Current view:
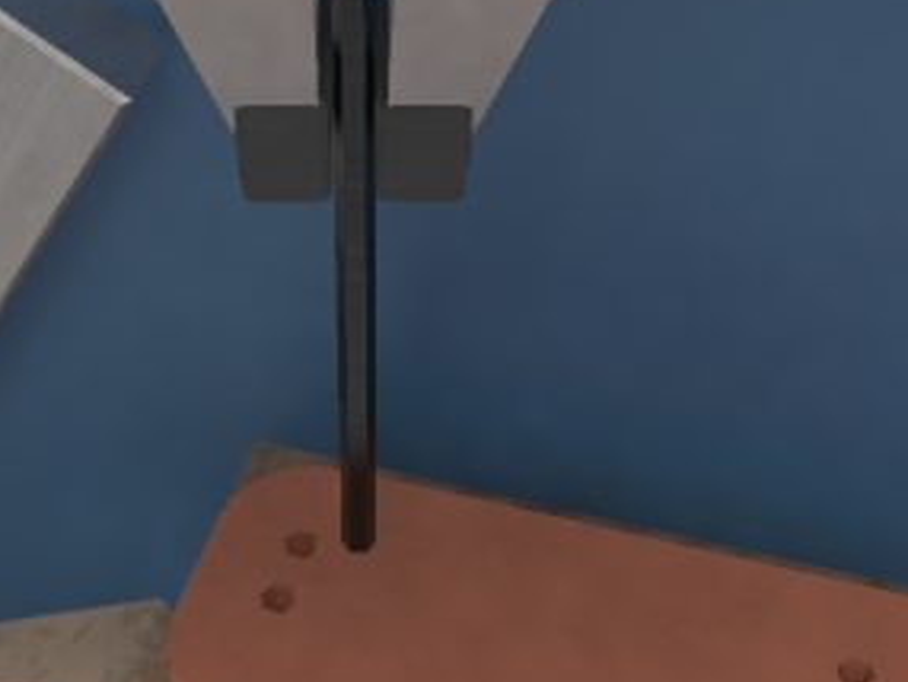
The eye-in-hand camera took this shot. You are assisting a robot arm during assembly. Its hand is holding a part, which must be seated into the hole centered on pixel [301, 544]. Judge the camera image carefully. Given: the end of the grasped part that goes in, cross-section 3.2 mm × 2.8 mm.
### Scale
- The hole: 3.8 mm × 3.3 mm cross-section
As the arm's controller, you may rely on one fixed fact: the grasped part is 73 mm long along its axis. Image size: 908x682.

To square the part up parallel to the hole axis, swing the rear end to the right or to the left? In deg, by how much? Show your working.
Tip at (358, 543)
50 mm back along its center line: (353, 101)
If it were straight, that would be at (360, 89)
The difference has a component of 6.8 px to the left
At about 13.64 px/mm, that's 6.8 / 13.64 = 0.5 mm
Its rear end leans asin(0.5 / 50) = 1° that way, so its tip points to the right
Answer: right, 1°
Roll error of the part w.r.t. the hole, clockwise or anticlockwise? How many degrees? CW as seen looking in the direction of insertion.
Hard to tell from this view: somewhere between 3° anticlockwise and 34° anticlockwise. I'd look again from closer, or from another side.
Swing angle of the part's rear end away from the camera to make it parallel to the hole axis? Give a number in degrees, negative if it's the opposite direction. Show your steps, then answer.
If it were straight, the part would be seen about 42° from end-on
It's seen about 40° from end-on
Its rear end leans 42 - 40 = 2° nearer to the camera, so its tip points further from the camera
Answer: 2
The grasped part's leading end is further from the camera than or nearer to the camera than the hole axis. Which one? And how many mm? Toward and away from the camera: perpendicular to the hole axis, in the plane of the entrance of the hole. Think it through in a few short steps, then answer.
Tip at (358, 543), hole at (301, 544)
Gap along the axis ≈ 5.7 mm
Pushed straight in, it lands at (358, 582)
Its miss has a component of 39.3 px nearer to the camera
Scale that way ≈ 7.87 px/mm
Offset = 39.3 / 7.87 = 5.0 mm
Answer: nearer, 5.0 mm
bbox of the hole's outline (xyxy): [283, 530, 319, 558]
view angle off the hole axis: 42°
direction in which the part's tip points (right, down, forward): [0.01, 0.59, 0.81]
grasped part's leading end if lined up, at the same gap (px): (300, 504)
